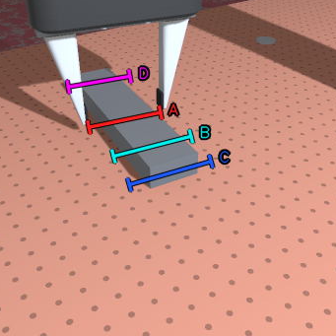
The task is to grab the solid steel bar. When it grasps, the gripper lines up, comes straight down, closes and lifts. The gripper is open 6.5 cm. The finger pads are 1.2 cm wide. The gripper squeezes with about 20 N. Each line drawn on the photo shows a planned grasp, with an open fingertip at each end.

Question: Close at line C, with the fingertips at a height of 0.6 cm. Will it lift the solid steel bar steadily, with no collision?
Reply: No
